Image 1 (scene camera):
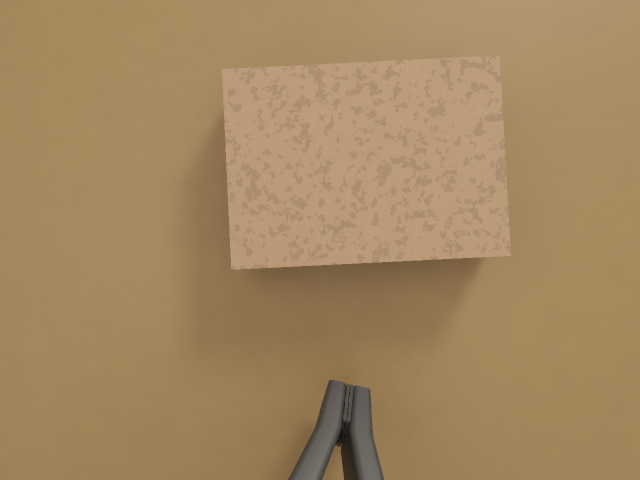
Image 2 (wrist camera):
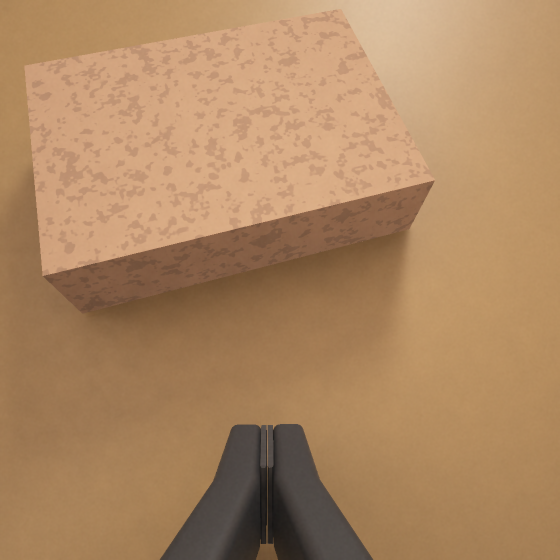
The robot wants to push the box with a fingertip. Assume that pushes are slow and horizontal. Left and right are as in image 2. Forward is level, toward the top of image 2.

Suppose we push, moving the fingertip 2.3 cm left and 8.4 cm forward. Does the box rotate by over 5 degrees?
Yes.
